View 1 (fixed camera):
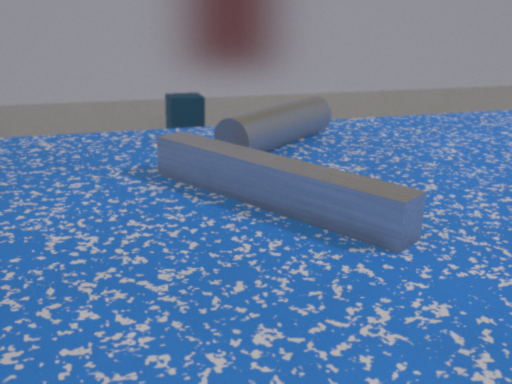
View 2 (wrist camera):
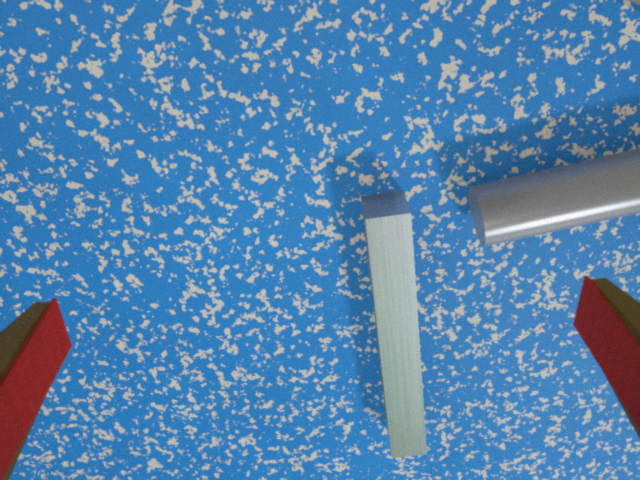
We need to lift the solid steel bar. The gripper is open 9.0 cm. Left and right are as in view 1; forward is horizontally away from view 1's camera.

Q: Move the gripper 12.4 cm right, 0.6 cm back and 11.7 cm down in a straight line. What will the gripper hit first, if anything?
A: The solid steel bar
